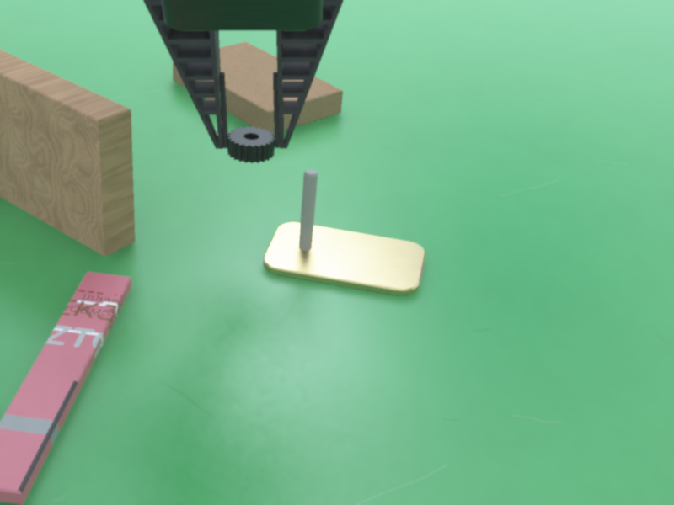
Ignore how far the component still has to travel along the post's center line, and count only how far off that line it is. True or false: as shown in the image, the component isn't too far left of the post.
False
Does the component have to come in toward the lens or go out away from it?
in
